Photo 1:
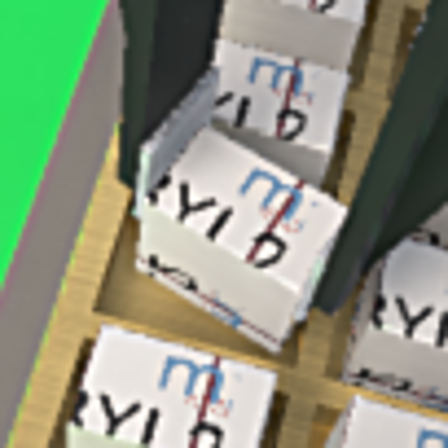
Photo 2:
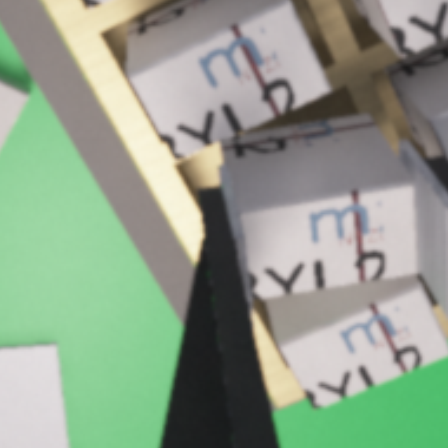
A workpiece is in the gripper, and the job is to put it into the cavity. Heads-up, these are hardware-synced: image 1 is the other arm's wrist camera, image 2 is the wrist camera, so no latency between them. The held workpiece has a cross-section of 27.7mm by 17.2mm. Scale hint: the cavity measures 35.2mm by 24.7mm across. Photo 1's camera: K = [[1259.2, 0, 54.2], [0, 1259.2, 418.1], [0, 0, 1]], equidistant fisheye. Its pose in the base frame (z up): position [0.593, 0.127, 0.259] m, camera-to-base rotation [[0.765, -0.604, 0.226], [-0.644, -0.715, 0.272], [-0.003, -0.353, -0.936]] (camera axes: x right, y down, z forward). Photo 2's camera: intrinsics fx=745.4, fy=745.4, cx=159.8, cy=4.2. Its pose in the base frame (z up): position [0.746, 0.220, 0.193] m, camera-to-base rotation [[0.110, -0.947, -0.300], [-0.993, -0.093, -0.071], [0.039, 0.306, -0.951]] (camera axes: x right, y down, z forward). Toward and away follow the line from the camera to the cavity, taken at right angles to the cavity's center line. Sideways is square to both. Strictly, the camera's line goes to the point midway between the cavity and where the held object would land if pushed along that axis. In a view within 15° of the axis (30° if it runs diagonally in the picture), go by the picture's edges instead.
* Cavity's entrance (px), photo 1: [211, 277]
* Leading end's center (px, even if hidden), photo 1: [232, 273]
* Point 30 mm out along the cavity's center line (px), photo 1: [233, 184]
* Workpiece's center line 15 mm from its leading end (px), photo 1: [243, 231]
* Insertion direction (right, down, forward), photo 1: [0.00, 0.35, 0.94]
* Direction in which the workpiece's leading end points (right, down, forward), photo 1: [0.00, 0.34, 0.94]
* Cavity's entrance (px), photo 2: [284, 177]
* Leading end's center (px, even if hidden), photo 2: [297, 165]
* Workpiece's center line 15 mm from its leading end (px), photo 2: [316, 211]
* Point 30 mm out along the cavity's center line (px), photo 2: [324, 283]
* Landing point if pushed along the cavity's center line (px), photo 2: [296, 164]
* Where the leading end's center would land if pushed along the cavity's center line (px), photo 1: [232, 274]
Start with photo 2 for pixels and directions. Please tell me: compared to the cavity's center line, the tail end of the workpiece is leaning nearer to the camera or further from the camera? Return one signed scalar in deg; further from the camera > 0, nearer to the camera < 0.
1
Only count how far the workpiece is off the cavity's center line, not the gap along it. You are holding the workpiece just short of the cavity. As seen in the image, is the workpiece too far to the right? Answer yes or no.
Yes
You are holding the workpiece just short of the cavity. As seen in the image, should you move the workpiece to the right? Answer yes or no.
No
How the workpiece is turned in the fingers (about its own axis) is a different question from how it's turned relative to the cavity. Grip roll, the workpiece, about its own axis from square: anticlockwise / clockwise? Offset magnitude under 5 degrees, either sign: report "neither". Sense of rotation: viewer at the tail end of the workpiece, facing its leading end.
neither
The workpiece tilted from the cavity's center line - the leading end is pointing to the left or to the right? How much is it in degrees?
0 degrees
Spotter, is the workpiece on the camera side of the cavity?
Yes
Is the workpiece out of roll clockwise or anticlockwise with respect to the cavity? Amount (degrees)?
17 degrees clockwise
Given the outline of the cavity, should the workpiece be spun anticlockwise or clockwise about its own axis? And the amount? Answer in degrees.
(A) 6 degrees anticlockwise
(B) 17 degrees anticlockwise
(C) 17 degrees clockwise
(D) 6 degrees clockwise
B
